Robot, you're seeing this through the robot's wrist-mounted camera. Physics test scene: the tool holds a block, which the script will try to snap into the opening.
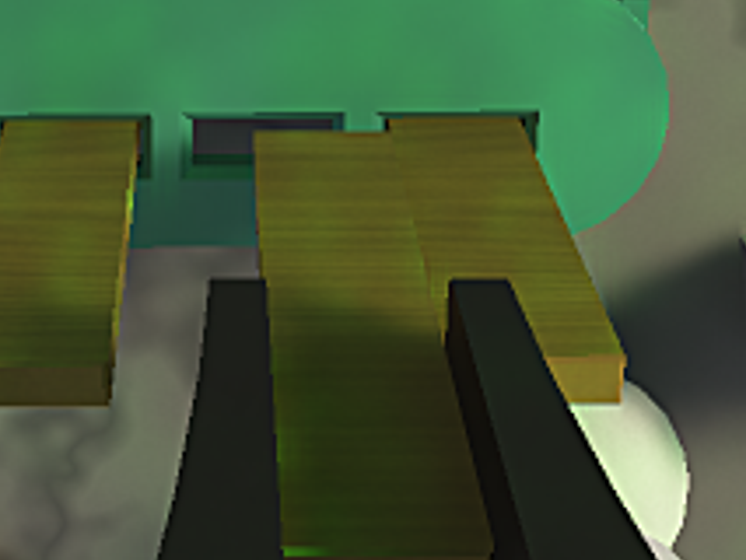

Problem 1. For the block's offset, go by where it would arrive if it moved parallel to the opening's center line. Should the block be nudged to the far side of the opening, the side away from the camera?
Yes

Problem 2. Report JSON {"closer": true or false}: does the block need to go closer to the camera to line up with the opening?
{"closer": false}

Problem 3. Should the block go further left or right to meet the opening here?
left

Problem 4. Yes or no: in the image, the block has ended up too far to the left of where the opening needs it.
No

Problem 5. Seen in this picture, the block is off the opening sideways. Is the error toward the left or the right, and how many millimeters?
Toward the right, 6 mm
